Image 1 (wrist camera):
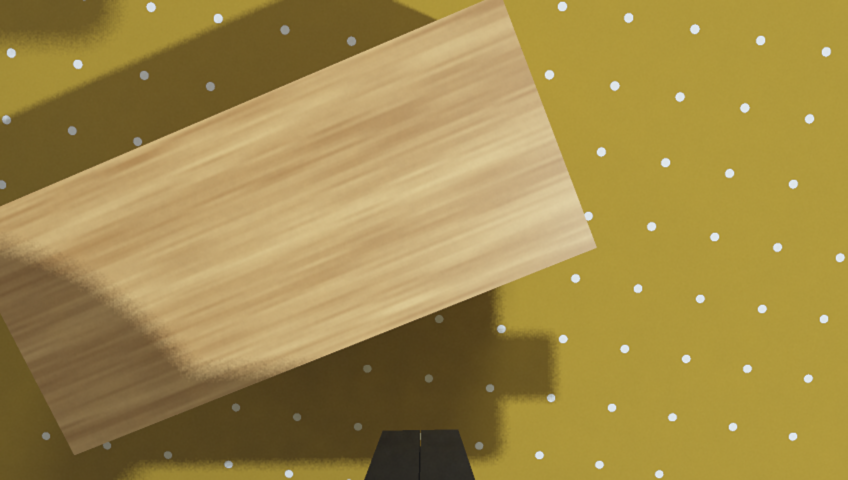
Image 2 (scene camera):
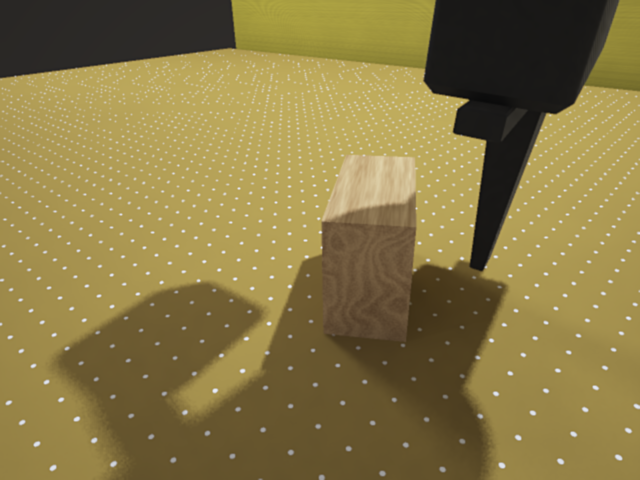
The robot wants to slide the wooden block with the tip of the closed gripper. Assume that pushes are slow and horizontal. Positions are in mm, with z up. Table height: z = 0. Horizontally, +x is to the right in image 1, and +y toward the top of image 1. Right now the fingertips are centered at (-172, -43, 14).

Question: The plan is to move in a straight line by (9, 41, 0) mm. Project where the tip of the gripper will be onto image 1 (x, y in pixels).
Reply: (485, 179)

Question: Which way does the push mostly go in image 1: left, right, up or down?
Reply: up

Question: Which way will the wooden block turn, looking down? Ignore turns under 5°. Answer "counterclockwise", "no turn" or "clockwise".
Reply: counterclockwise
